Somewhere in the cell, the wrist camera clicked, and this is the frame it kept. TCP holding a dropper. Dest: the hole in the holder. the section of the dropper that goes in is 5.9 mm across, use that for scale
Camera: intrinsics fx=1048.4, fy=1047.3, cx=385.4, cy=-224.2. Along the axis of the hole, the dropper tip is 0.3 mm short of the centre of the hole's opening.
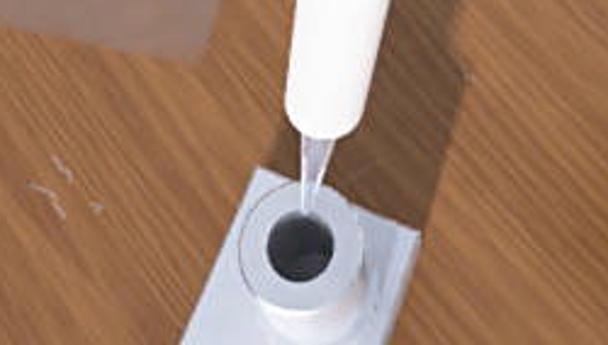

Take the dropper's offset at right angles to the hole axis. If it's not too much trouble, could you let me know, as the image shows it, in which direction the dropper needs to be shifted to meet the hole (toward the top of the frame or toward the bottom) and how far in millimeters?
Toward the bottom of the frame, 4.7 mm
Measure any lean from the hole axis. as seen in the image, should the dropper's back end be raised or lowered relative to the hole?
it should be lowered.
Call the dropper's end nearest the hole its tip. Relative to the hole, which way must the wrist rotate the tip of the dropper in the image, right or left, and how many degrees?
Right, 7 degrees
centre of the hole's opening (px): (300, 245)
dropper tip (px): (305, 211)
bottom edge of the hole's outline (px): (298, 283)
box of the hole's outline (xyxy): [266, 209, 334, 283]
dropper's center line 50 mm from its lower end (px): (334, 46)
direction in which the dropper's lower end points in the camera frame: [-0.12, 0.69, 0.72]
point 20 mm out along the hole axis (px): (290, 216)
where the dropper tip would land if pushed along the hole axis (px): (305, 212)
